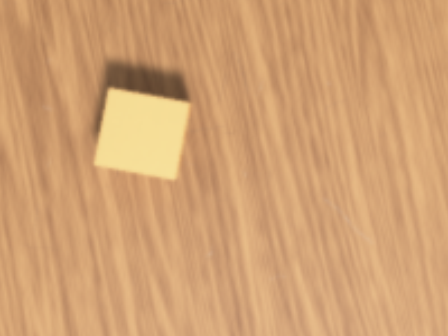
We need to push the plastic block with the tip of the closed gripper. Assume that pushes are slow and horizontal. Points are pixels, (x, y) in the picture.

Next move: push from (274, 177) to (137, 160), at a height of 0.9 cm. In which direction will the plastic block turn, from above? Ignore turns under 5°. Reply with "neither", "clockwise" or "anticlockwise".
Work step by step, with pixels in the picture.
In the picture, it goes mostly left.
The center of mass is at (144, 133).
The push's line passes below the center of mass.
Pushing left, below the center of mass, turns it clockwise.
Answer: clockwise
